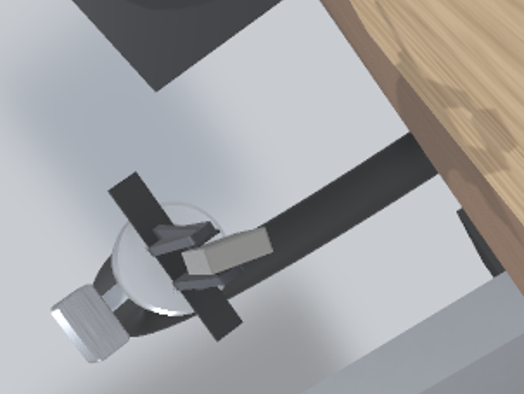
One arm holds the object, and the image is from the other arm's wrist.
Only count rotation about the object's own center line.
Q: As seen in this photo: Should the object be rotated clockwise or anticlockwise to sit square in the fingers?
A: anticlockwise

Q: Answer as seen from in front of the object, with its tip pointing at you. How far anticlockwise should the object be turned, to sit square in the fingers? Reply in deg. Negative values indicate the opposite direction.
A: 16

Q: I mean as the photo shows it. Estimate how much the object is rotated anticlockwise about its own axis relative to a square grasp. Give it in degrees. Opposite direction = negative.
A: -16
